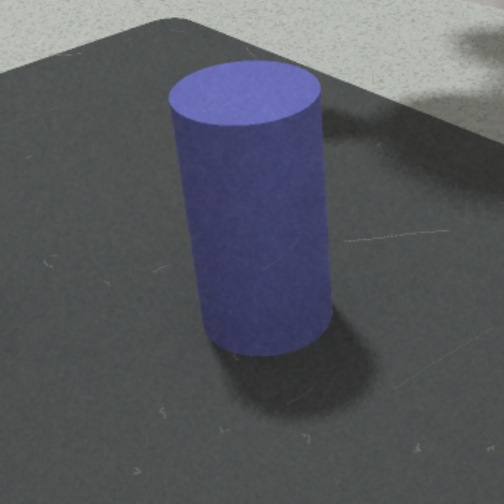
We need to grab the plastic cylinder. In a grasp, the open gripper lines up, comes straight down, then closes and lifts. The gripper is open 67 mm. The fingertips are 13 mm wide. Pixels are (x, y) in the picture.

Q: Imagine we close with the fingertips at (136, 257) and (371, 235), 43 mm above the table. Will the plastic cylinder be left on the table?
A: Yes
